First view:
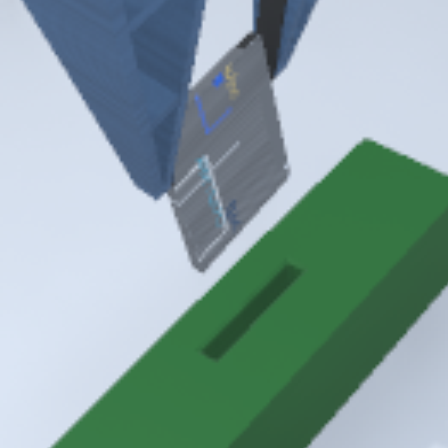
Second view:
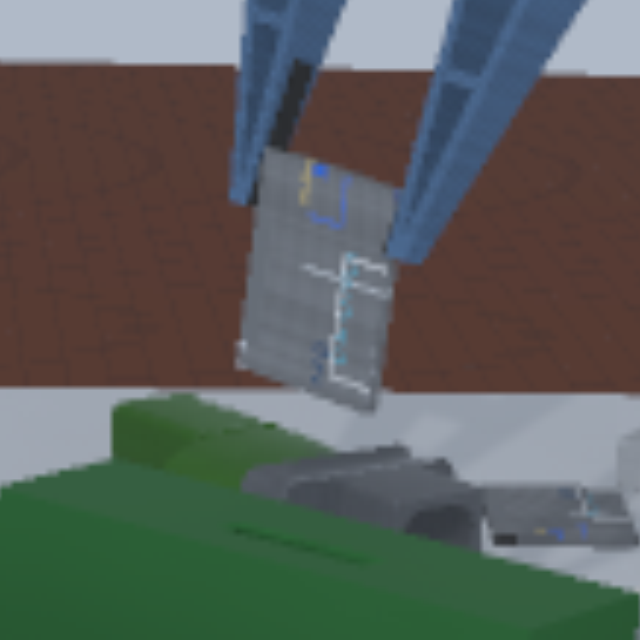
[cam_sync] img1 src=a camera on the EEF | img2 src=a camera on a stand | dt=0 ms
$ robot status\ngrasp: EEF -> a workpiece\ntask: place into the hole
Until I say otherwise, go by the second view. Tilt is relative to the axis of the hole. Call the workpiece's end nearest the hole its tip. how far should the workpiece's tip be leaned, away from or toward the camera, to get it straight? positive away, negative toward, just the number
-4°

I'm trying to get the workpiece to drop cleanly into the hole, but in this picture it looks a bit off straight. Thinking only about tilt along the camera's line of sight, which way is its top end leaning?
Toward the camera

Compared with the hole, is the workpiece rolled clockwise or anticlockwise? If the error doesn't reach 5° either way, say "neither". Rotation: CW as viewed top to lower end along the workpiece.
neither

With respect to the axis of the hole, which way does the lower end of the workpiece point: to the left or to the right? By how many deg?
Left, 5°

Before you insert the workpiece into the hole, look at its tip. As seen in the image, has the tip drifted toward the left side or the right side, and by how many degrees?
The left side, 5 degrees
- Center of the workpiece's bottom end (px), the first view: [243, 221]
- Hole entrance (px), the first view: [253, 308]
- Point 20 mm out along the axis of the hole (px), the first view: [242, 230]
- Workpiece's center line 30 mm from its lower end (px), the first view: [207, 91]
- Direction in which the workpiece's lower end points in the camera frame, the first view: [0.23, 0.42, 0.88]
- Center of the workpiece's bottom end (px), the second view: [305, 389]
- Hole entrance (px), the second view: [300, 543]
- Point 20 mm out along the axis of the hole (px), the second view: [306, 404]
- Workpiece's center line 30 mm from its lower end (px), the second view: [333, 182]
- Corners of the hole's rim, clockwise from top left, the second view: [223, 527], [240, 523], [380, 559], [362, 564]
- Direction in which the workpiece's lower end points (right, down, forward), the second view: [-0.14, 0.96, 0.26]
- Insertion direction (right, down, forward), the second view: [-0.05, 0.98, 0.19]
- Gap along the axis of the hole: 22.0 mm
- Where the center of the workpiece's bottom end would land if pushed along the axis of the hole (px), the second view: [299, 542]
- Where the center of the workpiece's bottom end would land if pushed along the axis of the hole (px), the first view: [255, 307]
